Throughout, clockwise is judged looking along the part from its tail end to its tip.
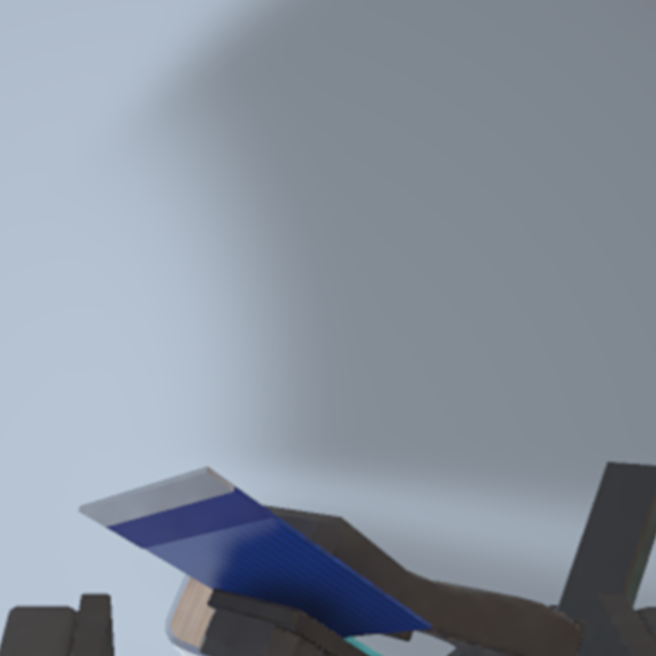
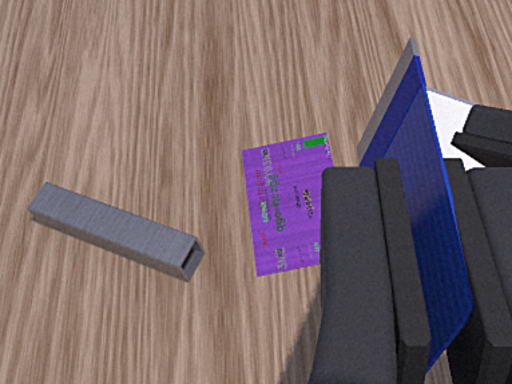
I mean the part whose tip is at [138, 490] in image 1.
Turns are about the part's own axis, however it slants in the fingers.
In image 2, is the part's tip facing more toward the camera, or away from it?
Away
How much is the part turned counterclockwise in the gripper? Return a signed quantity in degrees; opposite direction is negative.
-17
